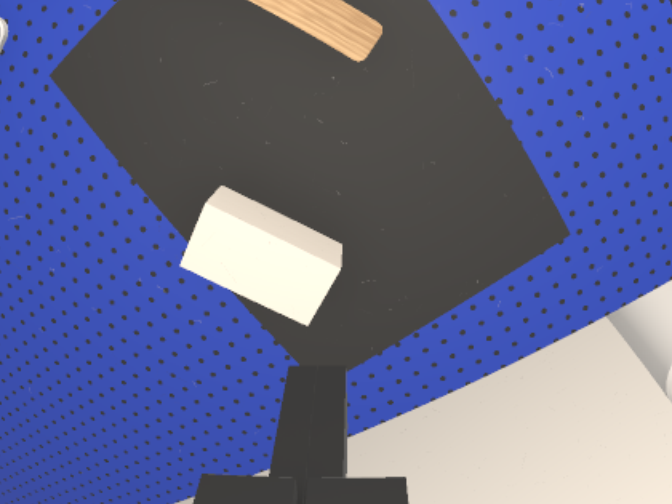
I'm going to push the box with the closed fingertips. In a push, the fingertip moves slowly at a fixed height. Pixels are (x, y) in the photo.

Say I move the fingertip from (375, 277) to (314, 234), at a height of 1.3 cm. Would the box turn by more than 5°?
Yes.
